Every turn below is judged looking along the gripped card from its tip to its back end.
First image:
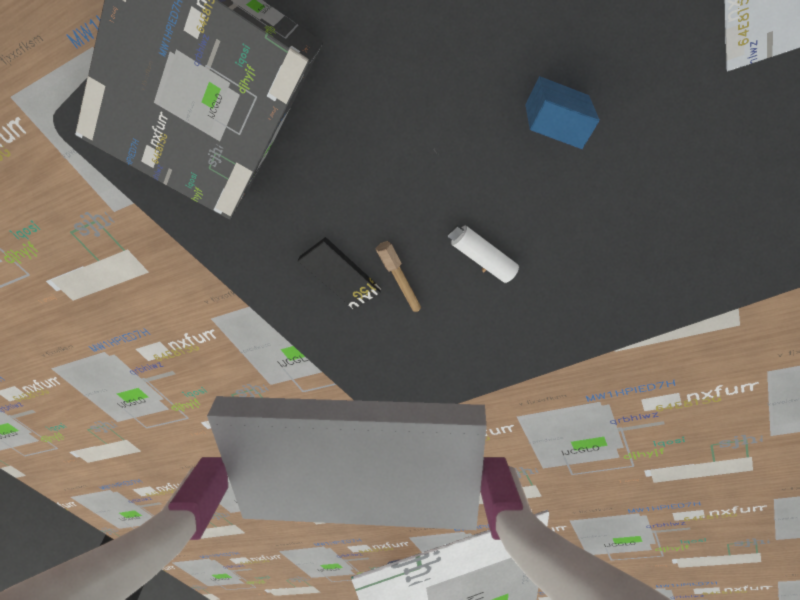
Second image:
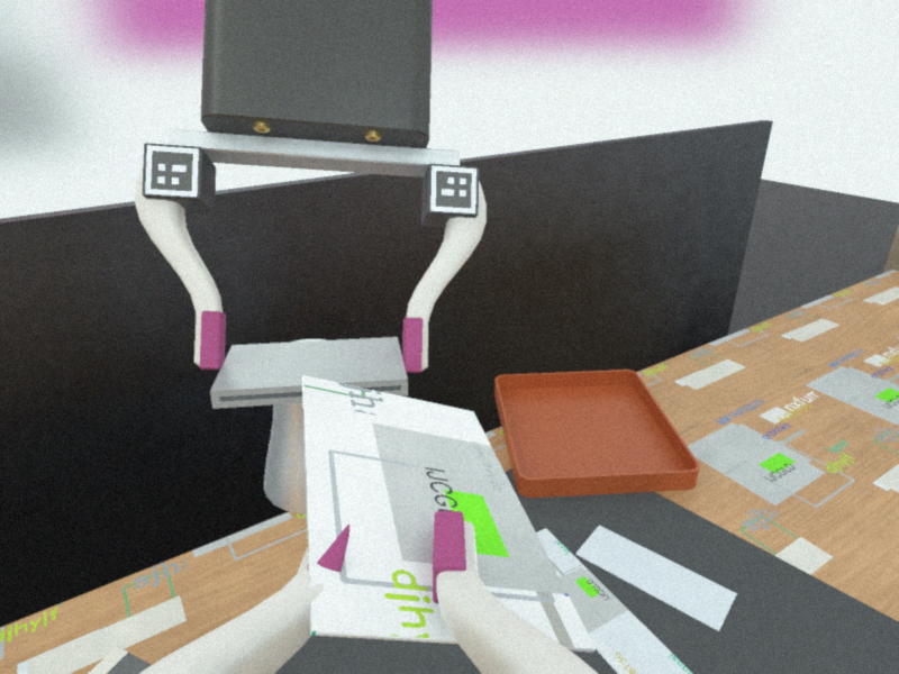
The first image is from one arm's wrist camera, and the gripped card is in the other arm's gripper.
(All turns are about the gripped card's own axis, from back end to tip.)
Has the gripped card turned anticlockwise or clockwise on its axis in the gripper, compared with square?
anticlockwise
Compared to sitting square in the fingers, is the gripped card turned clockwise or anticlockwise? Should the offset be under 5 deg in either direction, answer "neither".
anticlockwise
